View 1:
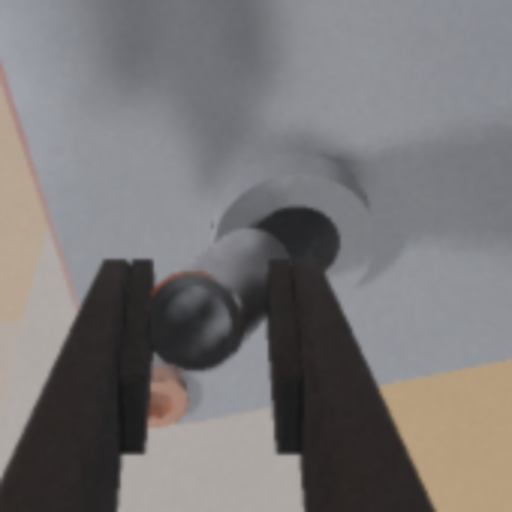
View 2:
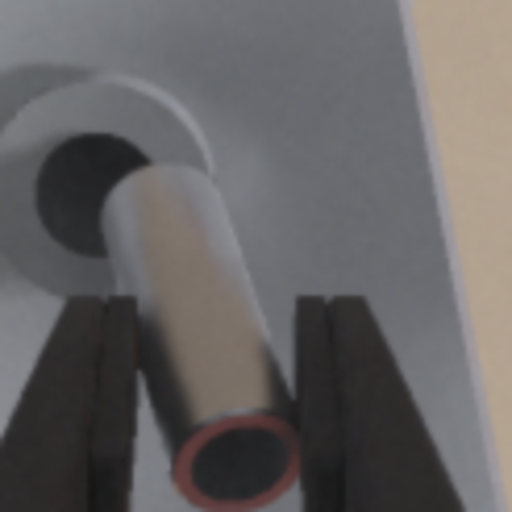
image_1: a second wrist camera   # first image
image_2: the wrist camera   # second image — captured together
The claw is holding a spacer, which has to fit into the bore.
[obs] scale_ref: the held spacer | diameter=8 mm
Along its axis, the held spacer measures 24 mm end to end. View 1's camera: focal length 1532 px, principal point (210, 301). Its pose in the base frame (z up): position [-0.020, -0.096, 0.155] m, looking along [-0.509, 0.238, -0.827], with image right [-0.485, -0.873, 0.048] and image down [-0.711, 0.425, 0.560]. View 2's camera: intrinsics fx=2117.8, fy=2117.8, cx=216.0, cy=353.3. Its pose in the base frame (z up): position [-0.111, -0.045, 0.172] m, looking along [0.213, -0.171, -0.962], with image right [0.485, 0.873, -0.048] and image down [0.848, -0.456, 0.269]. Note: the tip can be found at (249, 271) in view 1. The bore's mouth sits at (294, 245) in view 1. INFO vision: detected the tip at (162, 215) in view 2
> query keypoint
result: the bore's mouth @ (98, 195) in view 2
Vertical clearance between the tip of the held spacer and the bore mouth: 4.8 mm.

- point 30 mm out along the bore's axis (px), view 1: (330, 449)
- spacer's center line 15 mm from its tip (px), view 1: (217, 300)
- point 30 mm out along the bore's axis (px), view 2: (41, 306)
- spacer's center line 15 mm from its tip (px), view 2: (207, 359)
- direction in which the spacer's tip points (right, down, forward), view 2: [-0.20, -0.62, 0.76]
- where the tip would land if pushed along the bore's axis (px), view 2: (167, 200)
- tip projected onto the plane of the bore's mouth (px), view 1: (245, 244)
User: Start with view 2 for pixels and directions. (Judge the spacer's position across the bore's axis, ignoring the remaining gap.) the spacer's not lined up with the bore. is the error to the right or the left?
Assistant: to the right
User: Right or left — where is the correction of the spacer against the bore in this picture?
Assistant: Left
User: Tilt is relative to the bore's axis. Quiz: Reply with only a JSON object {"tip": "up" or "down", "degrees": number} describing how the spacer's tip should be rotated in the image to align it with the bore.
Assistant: {"tip": "down", "degrees": 23}
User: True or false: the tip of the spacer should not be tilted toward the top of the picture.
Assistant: True
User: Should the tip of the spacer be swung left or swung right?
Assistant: It should be swung right.
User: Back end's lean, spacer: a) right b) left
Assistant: a
